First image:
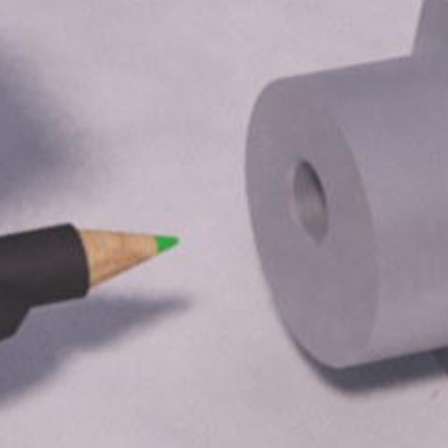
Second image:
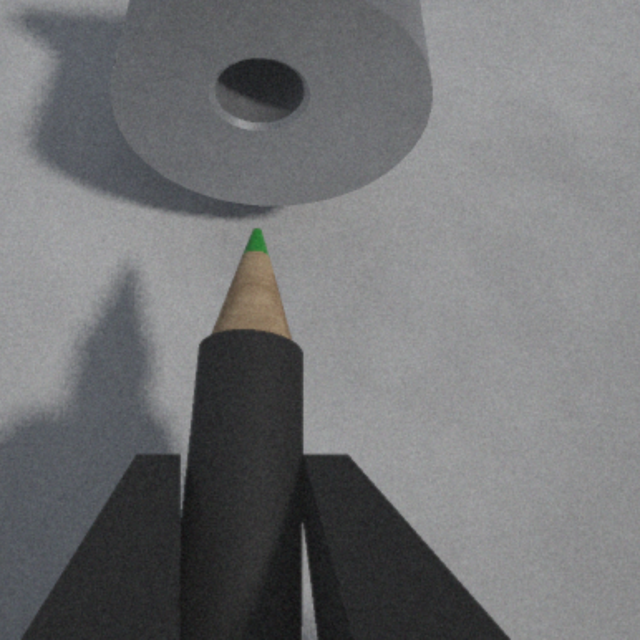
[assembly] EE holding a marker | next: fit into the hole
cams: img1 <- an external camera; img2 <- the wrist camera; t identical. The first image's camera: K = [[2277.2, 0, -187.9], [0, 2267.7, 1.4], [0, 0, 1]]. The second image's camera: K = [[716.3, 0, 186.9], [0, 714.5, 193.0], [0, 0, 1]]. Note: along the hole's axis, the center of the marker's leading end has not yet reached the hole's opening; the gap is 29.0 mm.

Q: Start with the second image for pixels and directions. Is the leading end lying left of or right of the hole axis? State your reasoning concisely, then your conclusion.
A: Leading end at (257,230), hole at (259,96)
Gap along the axis ≈ 29.0 mm
Pushed straight in, it lands at (263,107)
Its miss has a component of 5.6 px right
Scale that way ≈ 5.27 px/mm
Offset = 5.6 / 5.27 = 1.1 mm
=> right
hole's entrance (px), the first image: (306,202)
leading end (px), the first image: (177,240)
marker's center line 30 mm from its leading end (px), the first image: (39,267)
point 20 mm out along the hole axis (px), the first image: (217,219)
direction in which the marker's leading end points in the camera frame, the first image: [0.96, -0.16, 0.22]
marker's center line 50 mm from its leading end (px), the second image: (239,557)
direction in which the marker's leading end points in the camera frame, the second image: [0.10, -0.79, 0.60]
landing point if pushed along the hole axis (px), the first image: (307,215)
